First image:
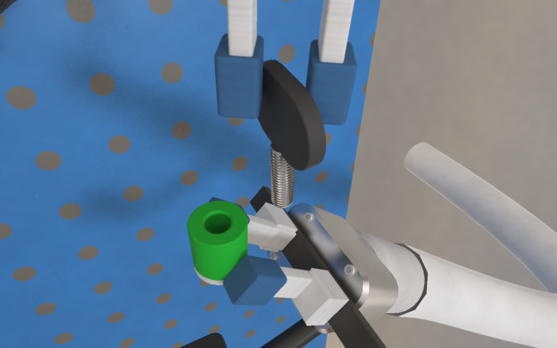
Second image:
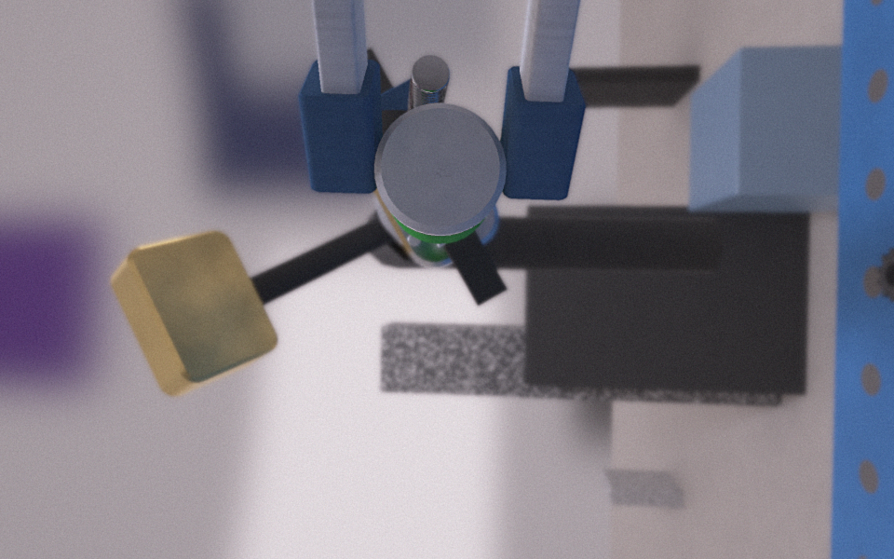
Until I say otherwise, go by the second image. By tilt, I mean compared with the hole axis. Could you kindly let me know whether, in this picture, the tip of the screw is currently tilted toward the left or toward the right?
The tip is tilted toward the right.
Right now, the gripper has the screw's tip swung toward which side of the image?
Right
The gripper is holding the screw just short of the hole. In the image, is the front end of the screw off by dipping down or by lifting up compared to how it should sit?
up
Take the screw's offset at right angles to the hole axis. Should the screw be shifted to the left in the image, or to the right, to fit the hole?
It should be shifted to the right.
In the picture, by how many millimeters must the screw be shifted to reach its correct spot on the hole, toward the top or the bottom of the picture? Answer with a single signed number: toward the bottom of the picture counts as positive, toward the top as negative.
+23.5 mm
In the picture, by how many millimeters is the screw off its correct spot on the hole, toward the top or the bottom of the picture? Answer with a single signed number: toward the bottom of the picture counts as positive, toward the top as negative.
-23.5 mm
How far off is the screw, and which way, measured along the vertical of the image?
23.5 mm toward the top
